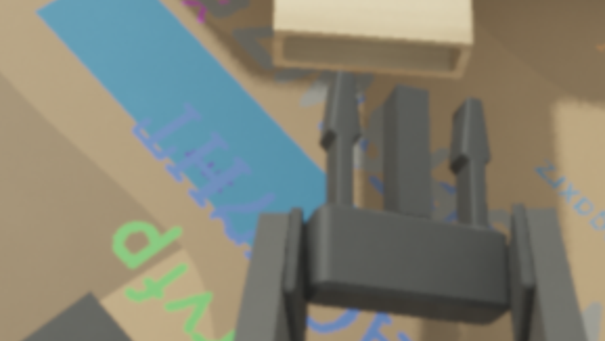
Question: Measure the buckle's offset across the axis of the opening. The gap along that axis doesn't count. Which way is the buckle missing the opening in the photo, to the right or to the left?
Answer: It's missing it to the right.

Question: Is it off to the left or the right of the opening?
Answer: right

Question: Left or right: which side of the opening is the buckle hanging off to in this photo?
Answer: right

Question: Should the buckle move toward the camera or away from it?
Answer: toward

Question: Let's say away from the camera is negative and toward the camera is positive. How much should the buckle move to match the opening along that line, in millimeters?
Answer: +2.4 mm

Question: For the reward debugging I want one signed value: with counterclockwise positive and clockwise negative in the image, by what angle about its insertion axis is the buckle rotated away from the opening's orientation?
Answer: -13.7°

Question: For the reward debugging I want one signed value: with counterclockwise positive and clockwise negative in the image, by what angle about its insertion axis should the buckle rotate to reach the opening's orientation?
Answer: 13.7°

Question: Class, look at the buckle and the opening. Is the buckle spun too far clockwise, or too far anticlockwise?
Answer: clockwise

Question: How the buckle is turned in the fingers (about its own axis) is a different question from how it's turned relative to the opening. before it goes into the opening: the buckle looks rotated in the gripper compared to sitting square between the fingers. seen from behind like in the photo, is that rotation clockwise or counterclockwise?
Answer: clockwise
